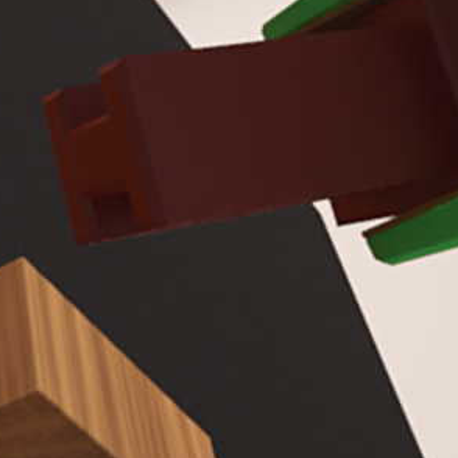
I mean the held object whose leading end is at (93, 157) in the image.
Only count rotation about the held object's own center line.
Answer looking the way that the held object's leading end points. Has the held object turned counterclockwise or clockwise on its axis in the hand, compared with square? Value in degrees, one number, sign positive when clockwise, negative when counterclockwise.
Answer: -18

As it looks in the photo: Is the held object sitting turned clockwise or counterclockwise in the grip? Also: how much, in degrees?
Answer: Clockwise, 18°

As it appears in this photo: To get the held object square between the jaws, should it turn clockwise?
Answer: No

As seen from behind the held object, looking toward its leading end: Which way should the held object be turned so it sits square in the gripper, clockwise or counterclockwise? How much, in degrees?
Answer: Clockwise, 18°
